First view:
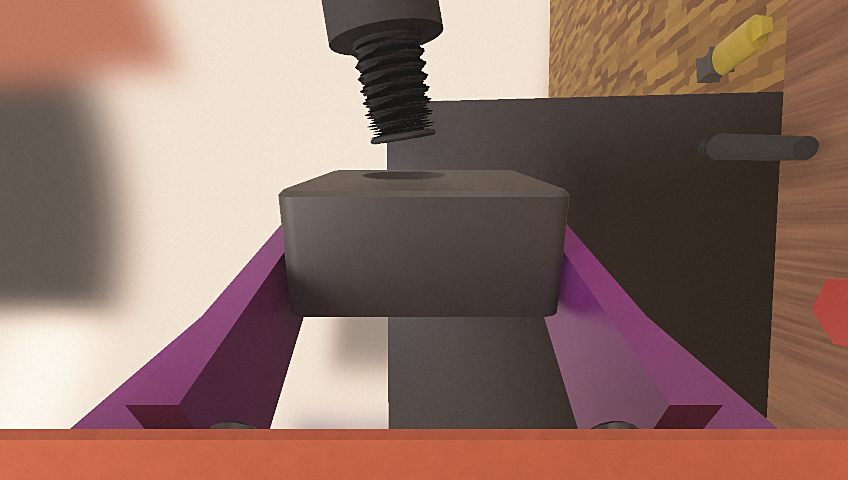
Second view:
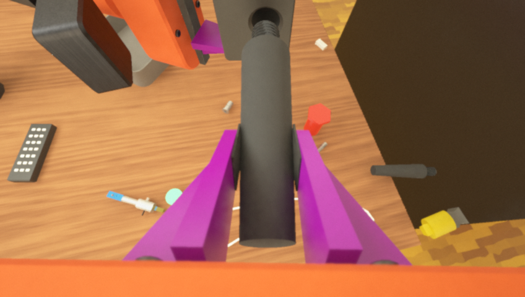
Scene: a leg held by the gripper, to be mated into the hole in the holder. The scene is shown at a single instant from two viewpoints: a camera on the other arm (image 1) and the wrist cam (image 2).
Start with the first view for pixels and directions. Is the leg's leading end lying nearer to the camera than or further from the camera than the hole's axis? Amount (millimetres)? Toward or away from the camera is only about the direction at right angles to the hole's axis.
0 mm

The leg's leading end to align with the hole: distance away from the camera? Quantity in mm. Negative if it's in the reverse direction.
0

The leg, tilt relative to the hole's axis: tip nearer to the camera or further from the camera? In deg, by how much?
Nearer, 1 degree

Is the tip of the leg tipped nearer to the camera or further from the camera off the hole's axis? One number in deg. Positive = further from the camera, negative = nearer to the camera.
-1
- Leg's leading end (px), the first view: [403, 139]
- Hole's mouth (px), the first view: [404, 175]
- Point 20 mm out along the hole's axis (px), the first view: [403, 85]
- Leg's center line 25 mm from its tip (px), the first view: [383, 21]
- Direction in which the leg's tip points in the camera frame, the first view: [0.16, 0.95, 0.26]
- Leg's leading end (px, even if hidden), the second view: [265, 33]
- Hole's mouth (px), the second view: [265, 23]
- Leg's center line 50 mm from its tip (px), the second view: [266, 98]
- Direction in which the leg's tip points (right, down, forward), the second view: [0.00, -0.85, 0.52]
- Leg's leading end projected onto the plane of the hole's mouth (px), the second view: [265, 23]
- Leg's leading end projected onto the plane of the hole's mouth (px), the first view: [404, 175]

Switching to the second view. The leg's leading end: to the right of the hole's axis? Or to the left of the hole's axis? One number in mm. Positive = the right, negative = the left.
0
